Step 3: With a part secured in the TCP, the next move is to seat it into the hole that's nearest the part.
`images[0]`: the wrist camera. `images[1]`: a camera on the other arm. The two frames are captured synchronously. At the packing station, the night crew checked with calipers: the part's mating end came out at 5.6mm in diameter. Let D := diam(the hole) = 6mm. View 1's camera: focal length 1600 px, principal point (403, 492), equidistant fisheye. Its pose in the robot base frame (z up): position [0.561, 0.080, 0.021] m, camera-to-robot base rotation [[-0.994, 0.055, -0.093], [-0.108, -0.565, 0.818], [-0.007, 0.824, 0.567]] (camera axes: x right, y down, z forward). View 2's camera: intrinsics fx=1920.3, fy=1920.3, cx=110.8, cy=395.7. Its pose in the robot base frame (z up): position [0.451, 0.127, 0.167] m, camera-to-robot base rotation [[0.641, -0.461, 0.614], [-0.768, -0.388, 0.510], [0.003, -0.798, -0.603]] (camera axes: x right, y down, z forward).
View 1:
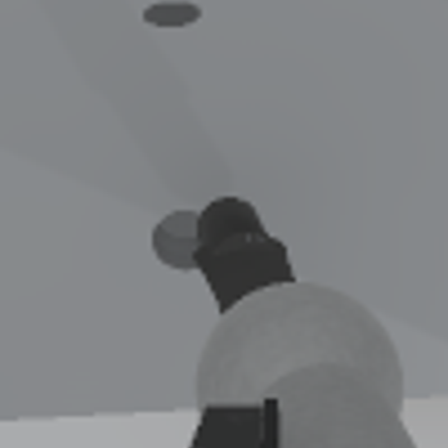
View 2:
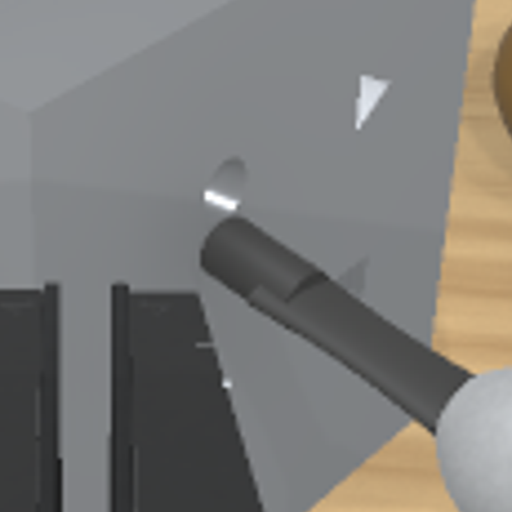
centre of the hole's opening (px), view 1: (185, 240)
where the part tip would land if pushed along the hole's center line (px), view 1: (227, 214)
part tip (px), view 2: (222, 243)
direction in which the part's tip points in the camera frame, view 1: [-0.24, -0.47, 0.85]
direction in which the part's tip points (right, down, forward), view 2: [-0.67, -0.52, 0.52]
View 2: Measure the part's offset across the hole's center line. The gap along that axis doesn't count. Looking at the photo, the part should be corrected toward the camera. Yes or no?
No
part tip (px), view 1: (227, 226)
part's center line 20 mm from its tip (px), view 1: (265, 310)
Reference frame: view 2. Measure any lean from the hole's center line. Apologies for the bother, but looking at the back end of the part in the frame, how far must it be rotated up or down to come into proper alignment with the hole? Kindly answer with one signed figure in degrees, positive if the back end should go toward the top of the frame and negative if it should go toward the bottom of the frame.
+9.3°
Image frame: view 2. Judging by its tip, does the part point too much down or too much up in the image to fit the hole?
up
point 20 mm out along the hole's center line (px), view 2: (424, 273)
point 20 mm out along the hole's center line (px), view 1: (182, 349)
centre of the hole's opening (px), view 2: (225, 190)
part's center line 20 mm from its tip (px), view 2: (400, 366)
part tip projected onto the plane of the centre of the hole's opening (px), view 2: (197, 232)
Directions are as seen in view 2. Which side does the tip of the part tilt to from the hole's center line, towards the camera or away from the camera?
away
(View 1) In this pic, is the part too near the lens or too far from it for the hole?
Too near
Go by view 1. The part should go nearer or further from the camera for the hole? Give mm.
Further, 2.6 mm.
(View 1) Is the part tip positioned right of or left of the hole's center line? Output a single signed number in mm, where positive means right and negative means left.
+3.8
